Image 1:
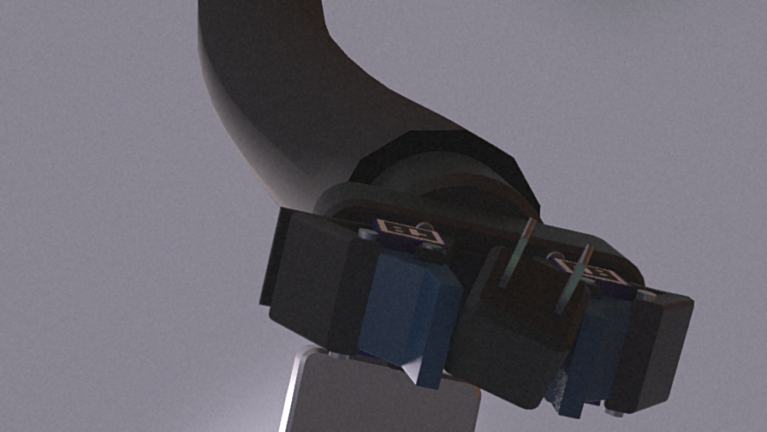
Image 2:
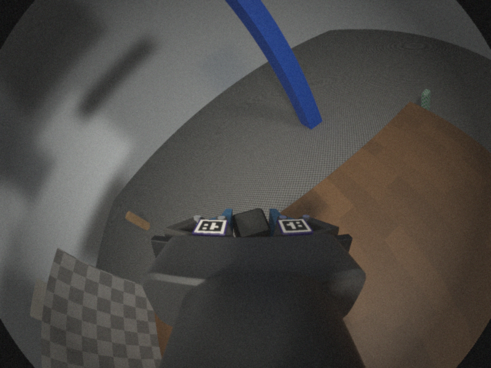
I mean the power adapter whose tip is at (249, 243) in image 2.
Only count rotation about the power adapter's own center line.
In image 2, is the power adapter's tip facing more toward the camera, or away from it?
away
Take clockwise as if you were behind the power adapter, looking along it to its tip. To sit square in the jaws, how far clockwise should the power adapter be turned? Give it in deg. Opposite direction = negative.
+17.3
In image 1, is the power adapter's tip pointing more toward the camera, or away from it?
toward
